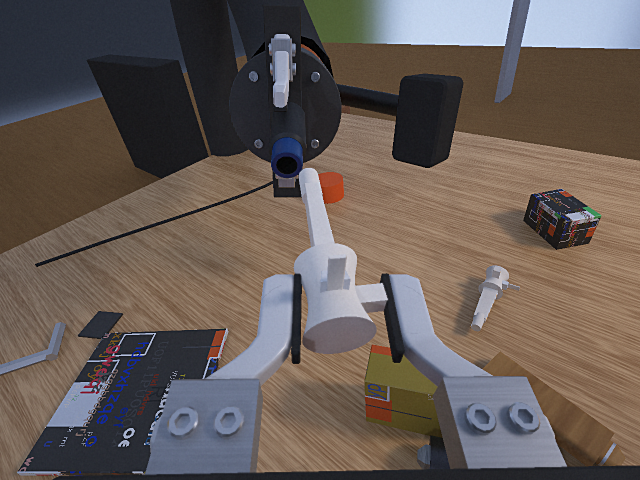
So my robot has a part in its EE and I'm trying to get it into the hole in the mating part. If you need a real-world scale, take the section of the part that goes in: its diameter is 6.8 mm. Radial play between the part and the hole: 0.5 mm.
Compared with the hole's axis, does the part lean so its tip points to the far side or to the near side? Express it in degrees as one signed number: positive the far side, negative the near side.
-3
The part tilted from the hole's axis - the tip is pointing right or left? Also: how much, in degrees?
6° left
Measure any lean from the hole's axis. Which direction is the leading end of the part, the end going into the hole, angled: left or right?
left
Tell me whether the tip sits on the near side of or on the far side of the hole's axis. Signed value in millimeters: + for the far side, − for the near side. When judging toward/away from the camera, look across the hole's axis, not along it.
-3.6
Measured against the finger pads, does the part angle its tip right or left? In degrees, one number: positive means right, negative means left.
-7
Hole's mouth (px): (286, 165)
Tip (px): (308, 175)
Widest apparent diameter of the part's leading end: 20 px
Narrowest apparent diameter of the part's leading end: 16 px
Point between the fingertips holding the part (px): (341, 279)
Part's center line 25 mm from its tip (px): (318, 225)
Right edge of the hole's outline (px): (297, 165)
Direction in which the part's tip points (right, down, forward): [-0.14, -0.73, 0.67]
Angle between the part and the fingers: 8°
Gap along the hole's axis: 11.6 mm
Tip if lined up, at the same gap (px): (286, 183)
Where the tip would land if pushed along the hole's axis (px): (307, 157)
